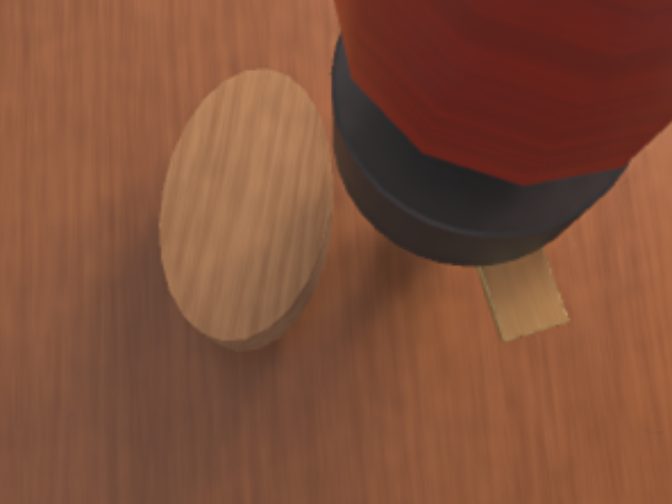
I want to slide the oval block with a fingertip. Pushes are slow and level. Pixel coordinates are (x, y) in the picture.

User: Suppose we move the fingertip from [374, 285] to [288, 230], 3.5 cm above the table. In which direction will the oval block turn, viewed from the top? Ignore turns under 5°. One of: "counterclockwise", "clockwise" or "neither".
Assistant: neither
